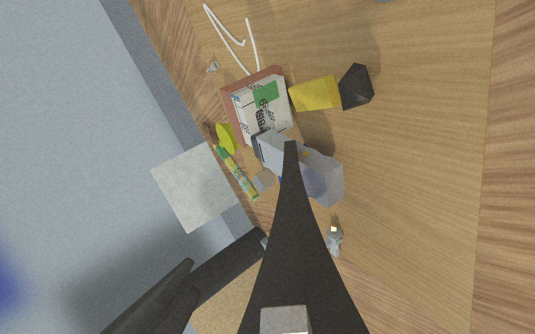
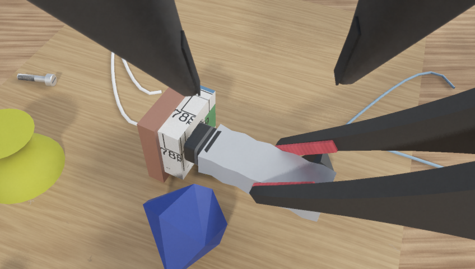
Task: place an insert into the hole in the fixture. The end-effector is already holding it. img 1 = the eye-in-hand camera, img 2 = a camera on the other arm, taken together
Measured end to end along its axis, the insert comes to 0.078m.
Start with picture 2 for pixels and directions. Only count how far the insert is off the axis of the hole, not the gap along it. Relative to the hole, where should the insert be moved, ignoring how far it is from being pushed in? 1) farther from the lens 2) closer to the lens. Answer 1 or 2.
1

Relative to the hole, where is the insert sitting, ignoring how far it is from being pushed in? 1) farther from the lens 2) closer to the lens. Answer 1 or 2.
2

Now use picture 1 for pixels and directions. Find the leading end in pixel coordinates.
[260, 143]

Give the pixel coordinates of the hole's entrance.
[266, 120]

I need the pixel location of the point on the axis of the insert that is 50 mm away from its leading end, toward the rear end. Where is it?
[302, 168]

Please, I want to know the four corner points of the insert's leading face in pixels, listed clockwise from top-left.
[249, 136], [264, 128], [269, 150], [255, 157]

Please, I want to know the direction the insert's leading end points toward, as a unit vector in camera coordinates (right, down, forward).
[-0.56, -0.36, 0.75]

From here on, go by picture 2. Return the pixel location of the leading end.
[192, 140]

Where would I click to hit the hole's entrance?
[194, 137]

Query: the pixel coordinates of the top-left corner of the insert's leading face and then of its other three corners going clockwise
[201, 121], [201, 136], [184, 160], [183, 144]

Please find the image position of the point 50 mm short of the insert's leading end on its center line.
[275, 175]

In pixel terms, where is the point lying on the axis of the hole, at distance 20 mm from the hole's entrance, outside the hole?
[224, 149]

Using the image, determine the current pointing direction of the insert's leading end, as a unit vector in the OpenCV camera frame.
[-0.90, -0.36, 0.26]

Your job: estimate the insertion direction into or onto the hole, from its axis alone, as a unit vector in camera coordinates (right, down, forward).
[-0.90, -0.36, 0.26]

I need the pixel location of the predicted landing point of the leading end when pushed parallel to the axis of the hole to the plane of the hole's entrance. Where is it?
[183, 136]

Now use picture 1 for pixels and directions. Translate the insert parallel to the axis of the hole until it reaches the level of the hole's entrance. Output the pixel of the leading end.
[255, 141]

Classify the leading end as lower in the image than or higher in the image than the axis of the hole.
lower

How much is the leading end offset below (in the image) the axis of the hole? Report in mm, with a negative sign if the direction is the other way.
18
